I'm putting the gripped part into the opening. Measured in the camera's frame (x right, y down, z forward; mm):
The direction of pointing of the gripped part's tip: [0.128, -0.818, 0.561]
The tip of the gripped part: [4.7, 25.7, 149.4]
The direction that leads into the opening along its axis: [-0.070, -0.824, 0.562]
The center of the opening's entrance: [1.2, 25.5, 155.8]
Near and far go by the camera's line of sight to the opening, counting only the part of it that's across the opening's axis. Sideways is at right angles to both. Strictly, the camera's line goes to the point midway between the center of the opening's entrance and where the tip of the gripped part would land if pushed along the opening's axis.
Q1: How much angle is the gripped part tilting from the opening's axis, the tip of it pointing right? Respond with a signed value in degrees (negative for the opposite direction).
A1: 11
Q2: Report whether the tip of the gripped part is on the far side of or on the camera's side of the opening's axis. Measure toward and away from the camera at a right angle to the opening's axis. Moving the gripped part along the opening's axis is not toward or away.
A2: camera's side
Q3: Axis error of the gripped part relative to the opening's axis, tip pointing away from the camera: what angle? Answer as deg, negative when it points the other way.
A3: 1
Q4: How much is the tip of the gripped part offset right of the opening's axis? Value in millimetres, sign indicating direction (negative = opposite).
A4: 3.5
